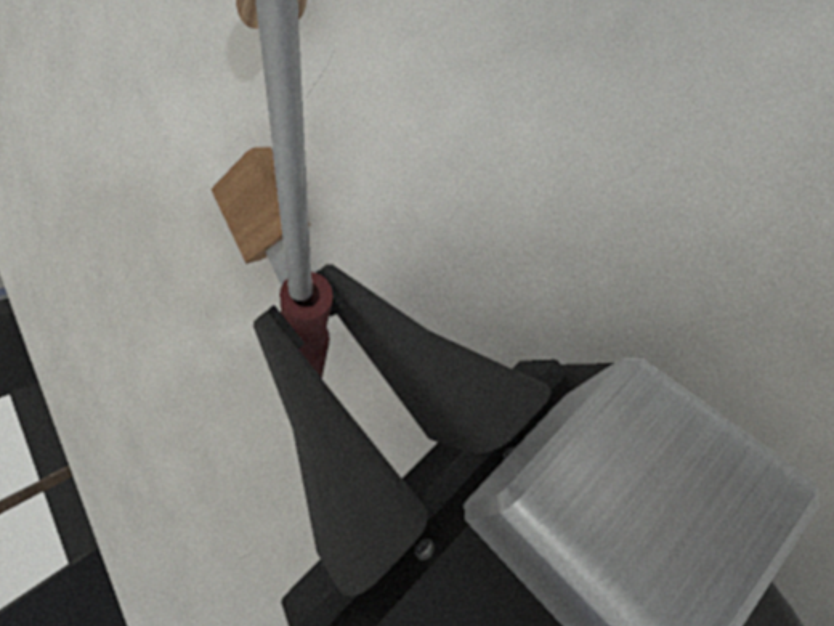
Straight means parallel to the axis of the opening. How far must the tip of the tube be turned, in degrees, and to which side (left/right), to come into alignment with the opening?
4 degrees, left

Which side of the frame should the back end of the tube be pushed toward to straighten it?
Right

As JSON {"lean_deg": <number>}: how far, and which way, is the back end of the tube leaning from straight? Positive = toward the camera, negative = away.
{"lean_deg": -11}

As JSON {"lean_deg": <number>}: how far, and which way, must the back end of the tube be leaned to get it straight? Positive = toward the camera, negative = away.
{"lean_deg": 11}

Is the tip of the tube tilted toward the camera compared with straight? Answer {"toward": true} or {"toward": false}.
{"toward": true}

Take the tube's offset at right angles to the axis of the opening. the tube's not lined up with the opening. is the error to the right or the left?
to the left

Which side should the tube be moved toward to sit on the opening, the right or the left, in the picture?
right
